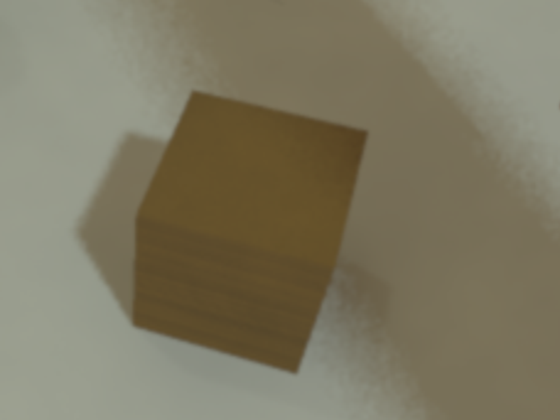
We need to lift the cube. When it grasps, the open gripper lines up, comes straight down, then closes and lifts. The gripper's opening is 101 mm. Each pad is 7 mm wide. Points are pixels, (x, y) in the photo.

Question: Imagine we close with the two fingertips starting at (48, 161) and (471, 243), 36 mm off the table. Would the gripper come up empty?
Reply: No.
